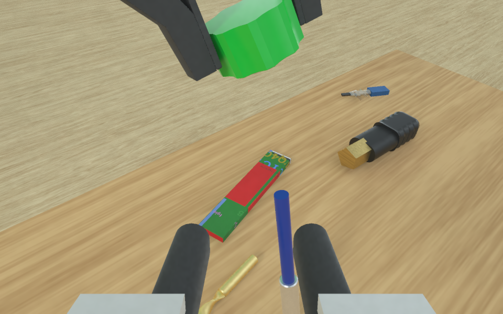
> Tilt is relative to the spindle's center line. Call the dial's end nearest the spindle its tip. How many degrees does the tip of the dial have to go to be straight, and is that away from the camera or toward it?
2.9°, toward the camera

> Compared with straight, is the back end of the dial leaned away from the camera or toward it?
Toward the camera

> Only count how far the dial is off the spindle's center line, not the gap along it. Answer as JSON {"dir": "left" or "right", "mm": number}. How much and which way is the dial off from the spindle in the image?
{"dir": "left", "mm": 3.1}

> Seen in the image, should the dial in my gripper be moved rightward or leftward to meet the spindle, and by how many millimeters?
Rightward, 3.1 mm

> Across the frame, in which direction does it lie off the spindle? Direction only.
left

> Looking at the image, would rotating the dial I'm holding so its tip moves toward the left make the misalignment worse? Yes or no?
No
